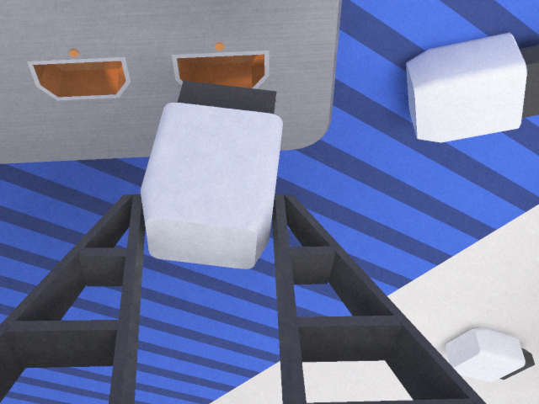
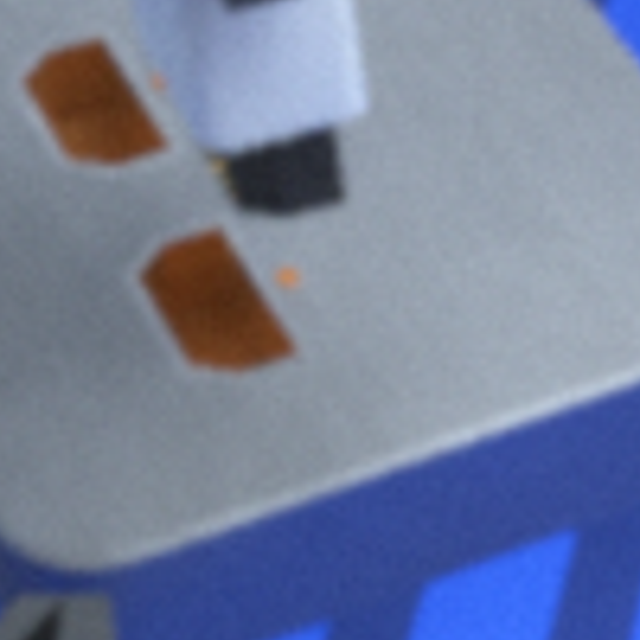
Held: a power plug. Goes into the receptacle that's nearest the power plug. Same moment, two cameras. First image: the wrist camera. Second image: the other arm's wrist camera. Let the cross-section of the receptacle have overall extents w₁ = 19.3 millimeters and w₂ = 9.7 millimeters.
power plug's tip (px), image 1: (229, 101)
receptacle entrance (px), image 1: (222, 73)
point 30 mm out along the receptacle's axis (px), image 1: (223, 173)
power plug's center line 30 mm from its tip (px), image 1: (206, 218)
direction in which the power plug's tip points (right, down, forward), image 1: [0.10, -0.78, 0.62]
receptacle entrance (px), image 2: (211, 304)
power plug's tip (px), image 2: (265, 164)
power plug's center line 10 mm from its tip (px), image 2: (249, 67)
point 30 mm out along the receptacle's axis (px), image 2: (175, 49)
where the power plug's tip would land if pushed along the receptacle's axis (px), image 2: (280, 295)
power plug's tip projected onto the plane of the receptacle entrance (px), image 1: (228, 51)
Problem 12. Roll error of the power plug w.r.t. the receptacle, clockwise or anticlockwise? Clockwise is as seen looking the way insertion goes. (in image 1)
clockwise
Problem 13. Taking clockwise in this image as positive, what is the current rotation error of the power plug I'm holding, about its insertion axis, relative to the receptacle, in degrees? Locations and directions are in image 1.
+4.5°
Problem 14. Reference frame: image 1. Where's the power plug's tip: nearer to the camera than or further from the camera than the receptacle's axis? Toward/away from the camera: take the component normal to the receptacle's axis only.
nearer
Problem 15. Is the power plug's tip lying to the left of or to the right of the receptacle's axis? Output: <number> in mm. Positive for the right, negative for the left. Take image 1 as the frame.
1.5
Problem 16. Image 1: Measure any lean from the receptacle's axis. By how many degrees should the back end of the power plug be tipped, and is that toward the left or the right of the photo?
8.7°, toward the right.
